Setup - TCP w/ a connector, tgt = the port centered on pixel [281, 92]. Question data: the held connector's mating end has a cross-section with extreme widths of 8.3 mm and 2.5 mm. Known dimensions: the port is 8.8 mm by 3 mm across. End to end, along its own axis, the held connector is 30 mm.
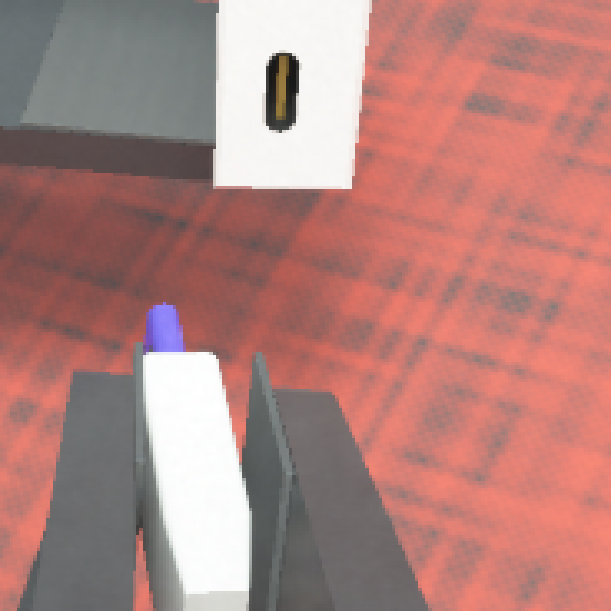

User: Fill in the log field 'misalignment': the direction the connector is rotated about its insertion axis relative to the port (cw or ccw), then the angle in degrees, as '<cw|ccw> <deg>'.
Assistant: cw 5.2

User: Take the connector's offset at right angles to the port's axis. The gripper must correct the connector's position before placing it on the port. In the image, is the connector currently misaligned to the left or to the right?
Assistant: To the left

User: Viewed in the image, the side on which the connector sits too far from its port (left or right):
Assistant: Left

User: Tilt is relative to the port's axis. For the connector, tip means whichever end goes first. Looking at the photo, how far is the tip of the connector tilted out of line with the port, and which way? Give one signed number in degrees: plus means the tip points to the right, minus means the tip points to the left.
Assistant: -9.9°

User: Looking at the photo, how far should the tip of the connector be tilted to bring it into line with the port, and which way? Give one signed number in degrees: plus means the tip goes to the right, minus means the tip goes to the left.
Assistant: 9.9°

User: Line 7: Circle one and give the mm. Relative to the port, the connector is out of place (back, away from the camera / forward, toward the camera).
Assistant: Back, away from the camera, 3.7 mm
